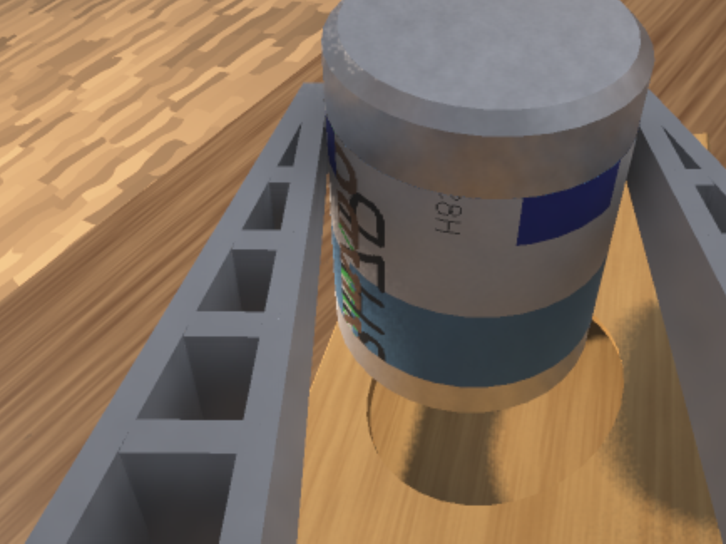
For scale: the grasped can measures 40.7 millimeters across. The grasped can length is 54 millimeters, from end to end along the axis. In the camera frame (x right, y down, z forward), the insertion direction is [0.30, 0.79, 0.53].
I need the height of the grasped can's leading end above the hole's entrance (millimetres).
16.4

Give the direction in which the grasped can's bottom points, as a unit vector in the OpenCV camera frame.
[0.00, 0.78, 0.62]

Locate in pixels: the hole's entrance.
(489, 382)

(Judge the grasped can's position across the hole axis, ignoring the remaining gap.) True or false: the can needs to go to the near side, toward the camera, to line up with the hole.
True

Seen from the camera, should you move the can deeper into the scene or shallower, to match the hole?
Shallower

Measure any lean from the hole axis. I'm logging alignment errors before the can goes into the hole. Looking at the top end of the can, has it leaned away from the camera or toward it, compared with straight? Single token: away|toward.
toward

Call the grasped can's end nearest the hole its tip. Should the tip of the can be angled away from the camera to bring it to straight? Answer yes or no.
no

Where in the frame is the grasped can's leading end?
(461, 310)

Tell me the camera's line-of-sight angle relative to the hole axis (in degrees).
40

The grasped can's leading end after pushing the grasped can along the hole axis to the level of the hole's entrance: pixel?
(485, 373)

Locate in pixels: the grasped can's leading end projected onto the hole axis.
(465, 318)

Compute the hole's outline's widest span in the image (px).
262

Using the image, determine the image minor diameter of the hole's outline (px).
211

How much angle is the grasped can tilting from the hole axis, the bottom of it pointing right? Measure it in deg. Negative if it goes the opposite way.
-17

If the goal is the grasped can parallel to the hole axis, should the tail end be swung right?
no

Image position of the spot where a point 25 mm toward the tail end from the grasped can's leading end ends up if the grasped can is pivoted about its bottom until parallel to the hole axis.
(417, 194)

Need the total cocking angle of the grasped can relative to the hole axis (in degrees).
18
